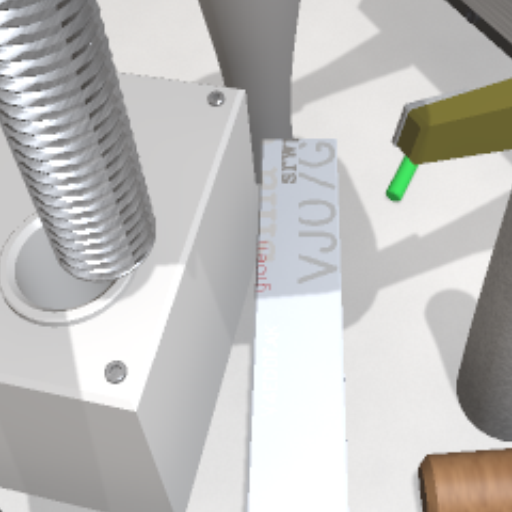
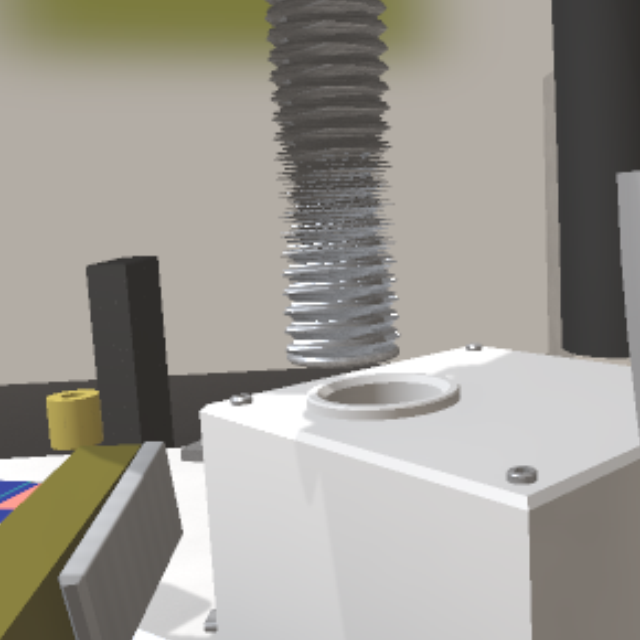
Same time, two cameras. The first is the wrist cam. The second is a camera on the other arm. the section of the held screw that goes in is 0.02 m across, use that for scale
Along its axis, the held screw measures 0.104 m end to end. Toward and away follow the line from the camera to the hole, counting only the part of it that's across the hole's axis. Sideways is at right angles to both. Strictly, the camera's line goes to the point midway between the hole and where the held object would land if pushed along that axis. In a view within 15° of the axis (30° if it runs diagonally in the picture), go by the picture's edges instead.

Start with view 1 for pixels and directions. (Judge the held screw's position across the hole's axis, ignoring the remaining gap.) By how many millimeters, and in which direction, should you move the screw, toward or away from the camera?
4.9 mm away from the camera

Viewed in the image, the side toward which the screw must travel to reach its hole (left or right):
Left
